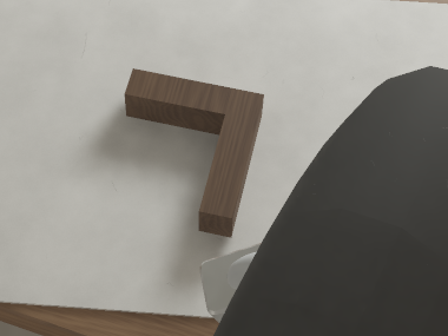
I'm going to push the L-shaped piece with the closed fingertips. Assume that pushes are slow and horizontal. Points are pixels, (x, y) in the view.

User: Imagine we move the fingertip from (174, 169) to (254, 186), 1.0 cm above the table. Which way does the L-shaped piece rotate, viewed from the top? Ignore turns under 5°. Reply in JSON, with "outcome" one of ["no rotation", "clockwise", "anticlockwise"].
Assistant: {"outcome": "anticlockwise"}

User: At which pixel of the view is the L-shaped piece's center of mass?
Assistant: (209, 136)

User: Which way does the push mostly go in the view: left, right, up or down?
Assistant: right
